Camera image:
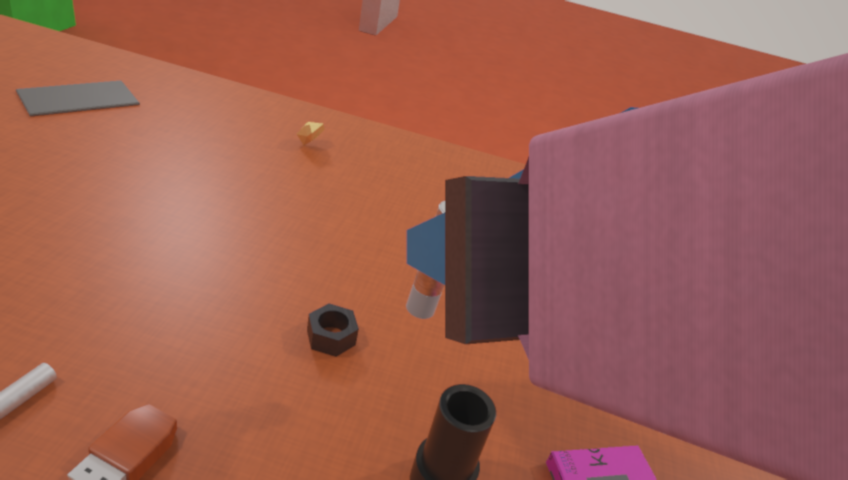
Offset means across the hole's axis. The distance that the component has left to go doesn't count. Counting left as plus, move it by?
-24.8 mm
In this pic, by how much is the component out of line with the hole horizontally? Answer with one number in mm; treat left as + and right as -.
+24.8 mm
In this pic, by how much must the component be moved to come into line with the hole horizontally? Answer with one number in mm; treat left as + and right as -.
-24.8 mm
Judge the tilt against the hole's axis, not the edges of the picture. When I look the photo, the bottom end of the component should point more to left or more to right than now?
right
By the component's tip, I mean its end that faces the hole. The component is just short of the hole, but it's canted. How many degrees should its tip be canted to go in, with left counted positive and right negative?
-4°
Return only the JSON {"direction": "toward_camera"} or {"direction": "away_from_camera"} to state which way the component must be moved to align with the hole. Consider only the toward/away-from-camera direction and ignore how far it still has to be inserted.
{"direction": "toward_camera"}
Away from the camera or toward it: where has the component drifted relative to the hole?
Away from it
